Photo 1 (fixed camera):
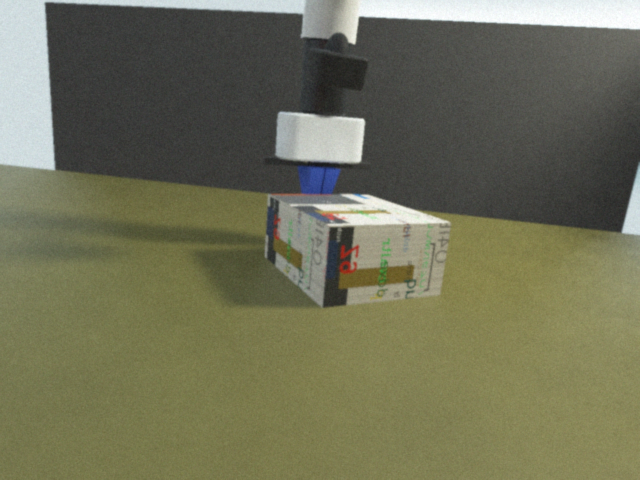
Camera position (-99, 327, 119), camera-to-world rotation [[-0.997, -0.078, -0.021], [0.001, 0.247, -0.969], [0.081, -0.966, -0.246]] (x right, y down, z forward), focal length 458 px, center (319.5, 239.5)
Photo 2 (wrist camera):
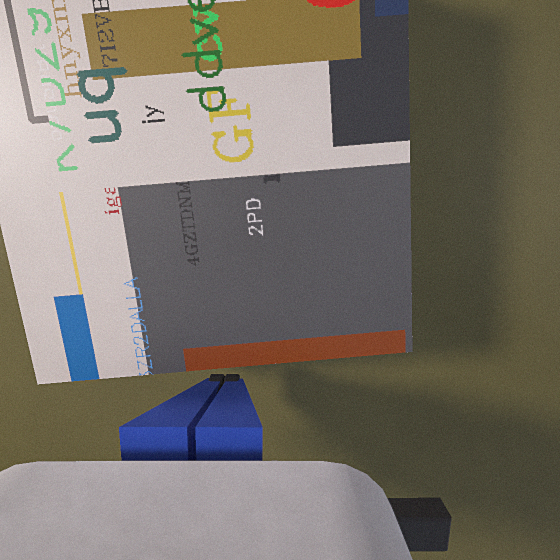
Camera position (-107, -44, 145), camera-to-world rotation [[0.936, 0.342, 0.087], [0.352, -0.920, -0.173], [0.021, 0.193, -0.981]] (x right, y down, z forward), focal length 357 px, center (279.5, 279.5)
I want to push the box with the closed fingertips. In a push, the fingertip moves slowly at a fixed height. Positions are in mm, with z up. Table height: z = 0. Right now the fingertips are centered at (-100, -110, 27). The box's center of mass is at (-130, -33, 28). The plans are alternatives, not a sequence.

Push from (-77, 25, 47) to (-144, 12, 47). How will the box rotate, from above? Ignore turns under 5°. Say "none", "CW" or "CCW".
CCW

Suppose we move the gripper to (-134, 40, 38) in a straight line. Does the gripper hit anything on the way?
Yes

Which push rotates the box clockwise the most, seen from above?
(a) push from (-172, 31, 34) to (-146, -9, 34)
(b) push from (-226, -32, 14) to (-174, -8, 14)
(b)
